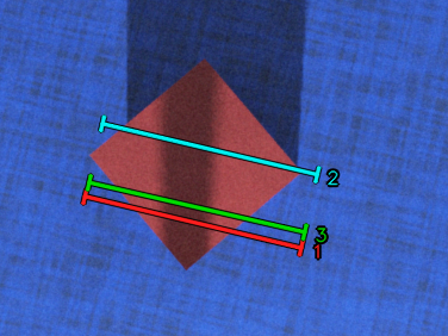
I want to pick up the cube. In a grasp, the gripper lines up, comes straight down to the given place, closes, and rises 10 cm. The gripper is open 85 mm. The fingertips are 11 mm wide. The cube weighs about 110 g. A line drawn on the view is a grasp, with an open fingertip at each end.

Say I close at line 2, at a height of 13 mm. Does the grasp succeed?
Yes.
